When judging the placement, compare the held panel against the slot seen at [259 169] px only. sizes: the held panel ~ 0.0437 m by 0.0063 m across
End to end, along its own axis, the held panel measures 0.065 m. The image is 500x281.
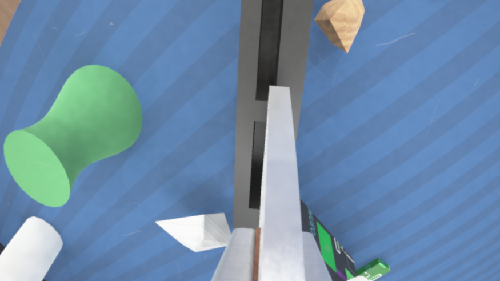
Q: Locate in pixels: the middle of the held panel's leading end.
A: [273, 142]

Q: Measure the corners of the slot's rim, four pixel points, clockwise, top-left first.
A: [254, 120], [272, 122], [263, 209], [248, 208]

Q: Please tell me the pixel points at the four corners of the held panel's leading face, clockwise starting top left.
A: [269, 85], [289, 86], [277, 186], [261, 185]

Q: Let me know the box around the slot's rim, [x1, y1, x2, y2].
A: [248, 120, 272, 209]

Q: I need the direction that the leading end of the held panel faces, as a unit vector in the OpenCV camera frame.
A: [0.06, -0.58, 0.81]

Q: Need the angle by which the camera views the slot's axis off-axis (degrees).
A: 35°

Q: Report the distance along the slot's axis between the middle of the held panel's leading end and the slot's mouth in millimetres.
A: 9.9 mm

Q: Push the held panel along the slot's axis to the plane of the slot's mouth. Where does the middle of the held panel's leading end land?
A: [273, 129]

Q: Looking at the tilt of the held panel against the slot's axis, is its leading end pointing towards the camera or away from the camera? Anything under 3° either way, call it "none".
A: Towards

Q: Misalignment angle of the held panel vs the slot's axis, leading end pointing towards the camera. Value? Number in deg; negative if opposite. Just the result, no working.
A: 6

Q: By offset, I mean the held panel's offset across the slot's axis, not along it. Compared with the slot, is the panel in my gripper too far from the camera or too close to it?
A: It's too close to the camera.

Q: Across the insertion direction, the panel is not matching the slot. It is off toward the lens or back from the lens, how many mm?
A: Toward the lens, 19.0 mm.

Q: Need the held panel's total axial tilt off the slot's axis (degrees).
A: 6°
